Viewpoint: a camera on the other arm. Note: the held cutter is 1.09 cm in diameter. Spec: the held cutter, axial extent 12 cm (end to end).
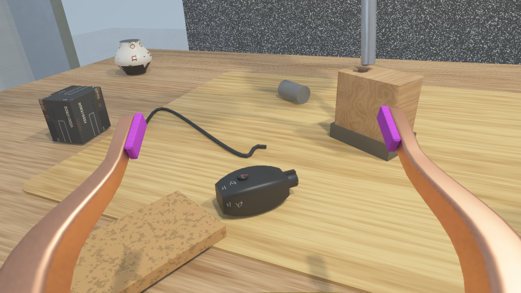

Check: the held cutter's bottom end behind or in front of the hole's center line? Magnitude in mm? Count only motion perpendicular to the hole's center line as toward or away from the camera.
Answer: Hard to tell from this view: somewhere between 4 mm in front and 10 mm behind. A closer look or another angle would help.
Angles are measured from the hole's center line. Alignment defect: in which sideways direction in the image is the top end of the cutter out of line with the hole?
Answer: Left
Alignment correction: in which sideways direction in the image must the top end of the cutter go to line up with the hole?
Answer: Right
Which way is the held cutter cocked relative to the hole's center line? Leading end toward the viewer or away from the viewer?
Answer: Toward
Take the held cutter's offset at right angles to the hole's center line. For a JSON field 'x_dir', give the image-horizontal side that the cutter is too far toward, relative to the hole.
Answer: right
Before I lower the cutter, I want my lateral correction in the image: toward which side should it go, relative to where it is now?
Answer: The left.
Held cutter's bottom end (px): (367, 65)
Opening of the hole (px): (360, 70)
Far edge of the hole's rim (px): (360, 68)
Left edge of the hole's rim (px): (352, 70)
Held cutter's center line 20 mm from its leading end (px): (368, 38)
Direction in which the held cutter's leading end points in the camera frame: [0.08, 0.96, 0.28]
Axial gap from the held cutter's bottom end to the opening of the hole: 3 mm
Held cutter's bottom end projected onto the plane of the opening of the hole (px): (367, 69)
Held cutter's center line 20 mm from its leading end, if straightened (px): (371, 38)
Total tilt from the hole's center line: 11.6°
